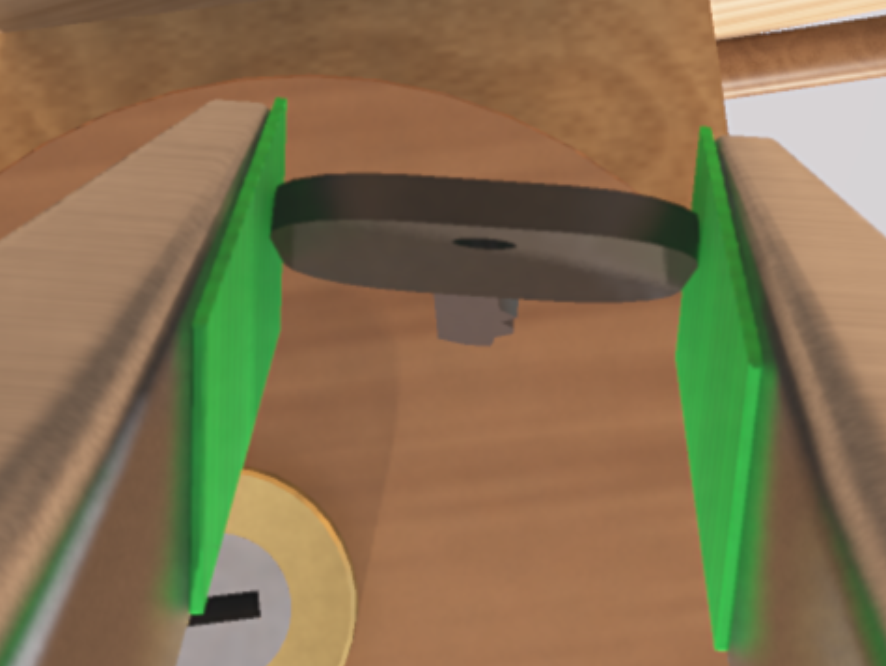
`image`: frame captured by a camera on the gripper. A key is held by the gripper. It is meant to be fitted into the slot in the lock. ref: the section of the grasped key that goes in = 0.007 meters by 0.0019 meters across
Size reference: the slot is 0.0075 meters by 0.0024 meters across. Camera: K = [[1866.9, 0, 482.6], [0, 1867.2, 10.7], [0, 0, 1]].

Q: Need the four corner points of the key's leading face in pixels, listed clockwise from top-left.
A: (467, 323), (490, 325), (489, 346), (465, 344)
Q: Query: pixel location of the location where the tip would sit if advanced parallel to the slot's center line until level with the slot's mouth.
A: (478, 335)
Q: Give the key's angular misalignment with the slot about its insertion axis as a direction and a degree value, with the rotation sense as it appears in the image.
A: clockwise 11 deg
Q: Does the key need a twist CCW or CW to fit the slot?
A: It needs an 11° twist CCW.
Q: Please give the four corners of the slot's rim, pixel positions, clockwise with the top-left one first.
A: (173, 600), (258, 589), (261, 617), (176, 628)
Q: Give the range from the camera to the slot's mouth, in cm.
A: 17.4 cm
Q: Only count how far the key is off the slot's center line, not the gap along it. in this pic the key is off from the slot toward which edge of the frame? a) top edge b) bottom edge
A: a
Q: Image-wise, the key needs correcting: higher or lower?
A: Lower
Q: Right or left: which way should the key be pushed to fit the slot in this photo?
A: It should be pushed to the left.
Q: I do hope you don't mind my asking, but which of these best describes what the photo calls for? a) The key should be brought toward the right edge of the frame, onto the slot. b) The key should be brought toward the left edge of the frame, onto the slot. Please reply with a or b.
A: b
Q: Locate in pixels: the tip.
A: (478, 335)
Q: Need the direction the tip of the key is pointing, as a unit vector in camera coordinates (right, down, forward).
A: [-0.01, 0.30, 0.96]
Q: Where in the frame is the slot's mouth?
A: (217, 609)
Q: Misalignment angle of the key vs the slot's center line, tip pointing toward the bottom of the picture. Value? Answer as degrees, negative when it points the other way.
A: 10
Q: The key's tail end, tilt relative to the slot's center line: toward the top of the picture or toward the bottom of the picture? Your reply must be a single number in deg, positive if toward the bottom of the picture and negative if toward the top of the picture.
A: -10
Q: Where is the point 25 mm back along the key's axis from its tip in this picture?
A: (481, 292)
